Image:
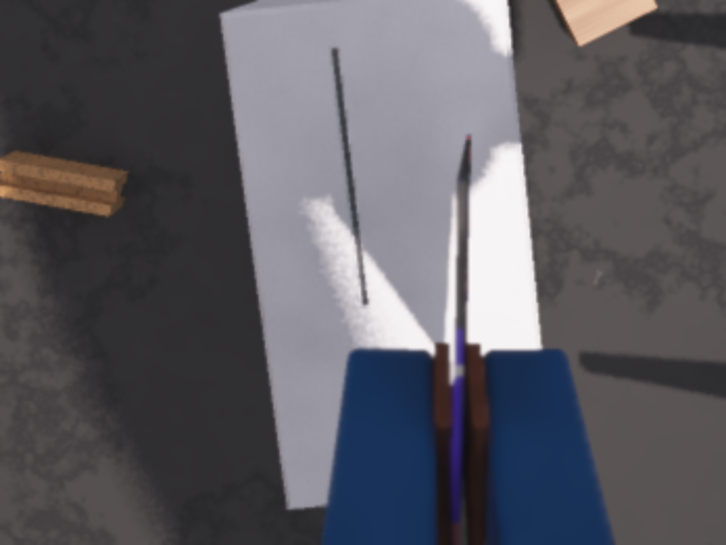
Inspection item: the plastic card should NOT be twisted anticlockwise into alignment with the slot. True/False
False
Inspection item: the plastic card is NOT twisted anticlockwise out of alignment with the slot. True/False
True
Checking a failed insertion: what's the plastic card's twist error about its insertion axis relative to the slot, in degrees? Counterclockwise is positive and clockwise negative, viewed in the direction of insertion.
-7°
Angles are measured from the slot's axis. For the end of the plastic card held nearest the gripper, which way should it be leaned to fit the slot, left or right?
right
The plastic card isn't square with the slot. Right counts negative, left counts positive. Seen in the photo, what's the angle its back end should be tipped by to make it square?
-3°
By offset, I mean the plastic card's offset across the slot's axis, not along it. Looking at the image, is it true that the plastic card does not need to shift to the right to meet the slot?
Yes
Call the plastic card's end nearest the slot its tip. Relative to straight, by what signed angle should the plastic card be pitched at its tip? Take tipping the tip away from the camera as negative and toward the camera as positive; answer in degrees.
+9°
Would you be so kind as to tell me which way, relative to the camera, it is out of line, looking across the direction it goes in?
Away from the camera
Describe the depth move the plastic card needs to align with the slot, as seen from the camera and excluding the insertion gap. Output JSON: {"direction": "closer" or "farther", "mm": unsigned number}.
{"direction": "closer", "mm": 11}
